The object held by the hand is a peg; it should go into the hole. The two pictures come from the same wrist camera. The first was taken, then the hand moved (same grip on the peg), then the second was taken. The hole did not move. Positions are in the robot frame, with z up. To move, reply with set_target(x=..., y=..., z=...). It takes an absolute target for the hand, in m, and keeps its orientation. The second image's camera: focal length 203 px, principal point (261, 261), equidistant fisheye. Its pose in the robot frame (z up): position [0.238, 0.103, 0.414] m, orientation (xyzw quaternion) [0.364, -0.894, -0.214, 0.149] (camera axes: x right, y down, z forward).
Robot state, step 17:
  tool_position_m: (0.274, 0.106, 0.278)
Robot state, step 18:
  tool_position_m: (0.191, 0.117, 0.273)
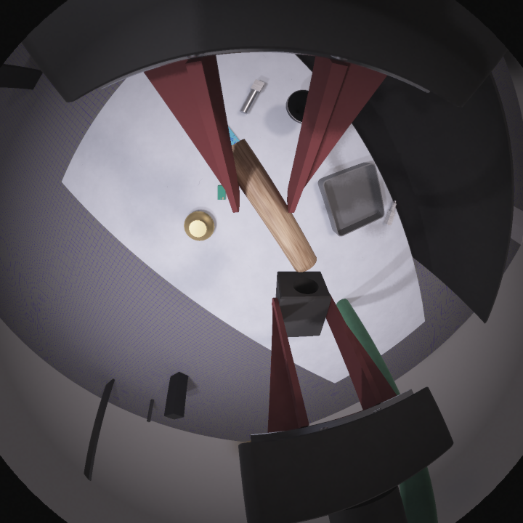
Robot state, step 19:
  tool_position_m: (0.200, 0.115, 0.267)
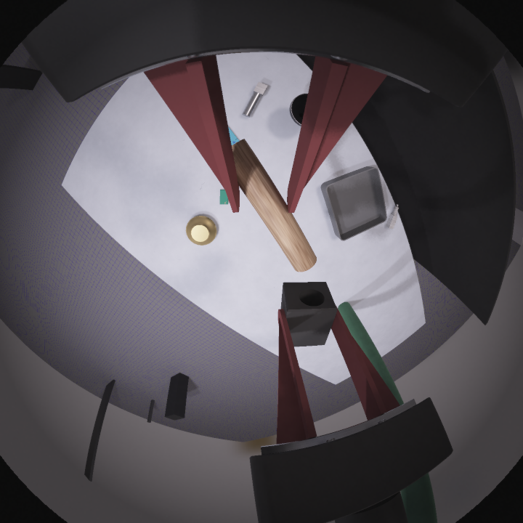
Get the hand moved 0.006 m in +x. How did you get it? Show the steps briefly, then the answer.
Now at (0.200, 0.115, 0.267)
Move by (0.006, 0.000, 0.000)
x: 0.200 + 0.006 = 0.206
y: 0.115 + 0.000 = 0.115
z: 0.267 + 0.000 = 0.267
So: set_target(x=0.206, y=0.115, z=0.267)
